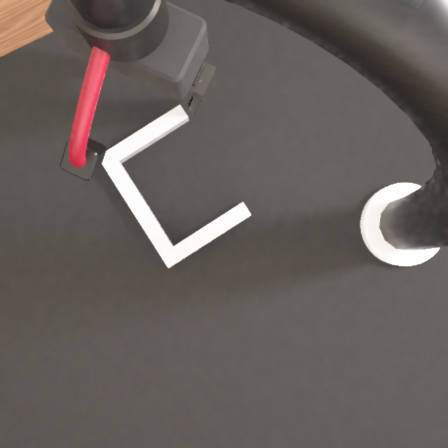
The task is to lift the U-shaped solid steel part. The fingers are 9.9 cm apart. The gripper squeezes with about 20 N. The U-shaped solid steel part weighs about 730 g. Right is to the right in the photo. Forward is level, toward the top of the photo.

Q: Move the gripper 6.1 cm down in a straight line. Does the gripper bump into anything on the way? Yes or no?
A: Yes
